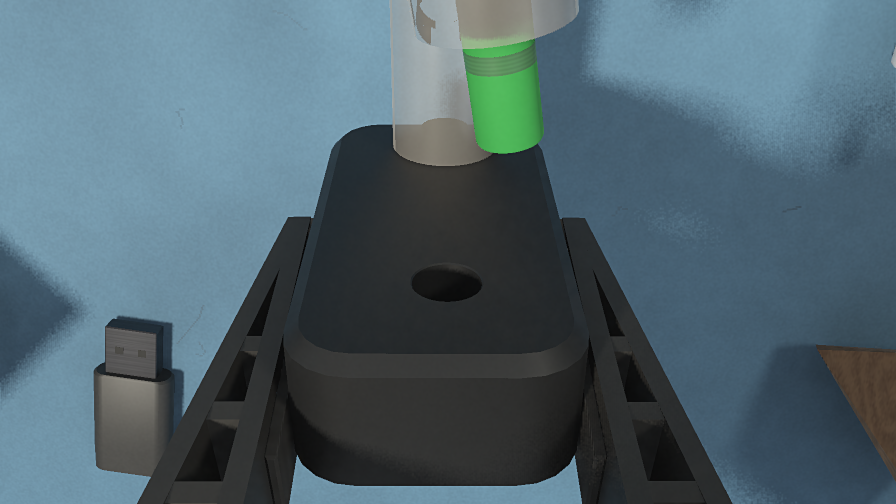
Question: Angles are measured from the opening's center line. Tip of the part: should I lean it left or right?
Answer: Left.

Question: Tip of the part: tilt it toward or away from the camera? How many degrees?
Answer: Toward, 3°

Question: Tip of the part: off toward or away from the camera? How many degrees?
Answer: Away, 3°

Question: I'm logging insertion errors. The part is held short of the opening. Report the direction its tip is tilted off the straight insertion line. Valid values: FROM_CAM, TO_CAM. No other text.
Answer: FROM_CAM

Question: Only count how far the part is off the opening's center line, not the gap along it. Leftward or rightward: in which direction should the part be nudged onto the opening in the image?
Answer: Leftward

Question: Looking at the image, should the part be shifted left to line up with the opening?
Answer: Yes
